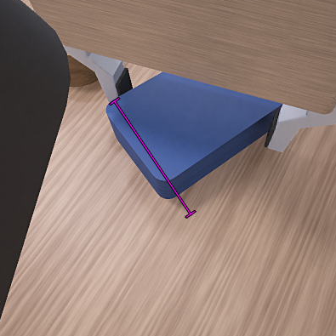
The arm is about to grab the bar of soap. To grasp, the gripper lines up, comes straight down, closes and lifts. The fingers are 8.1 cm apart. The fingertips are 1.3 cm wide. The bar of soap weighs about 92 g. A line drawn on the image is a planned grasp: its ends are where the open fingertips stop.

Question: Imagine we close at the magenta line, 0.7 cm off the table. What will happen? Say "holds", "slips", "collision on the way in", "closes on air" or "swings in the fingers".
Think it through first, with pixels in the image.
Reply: Open fingertips: (114, 101) and (190, 214)
Way in: clear.
The fingers overlap it by 1.8 cm from their tips.
Width at the pads: 5.4 cm
Once gripped, the pads press on it head-on.
Weight: about 92 g
Center of mass: (198, 114), 3.4 cm horizontally from the middle of where it's gripped
The pads can hold that.
Answer: holds
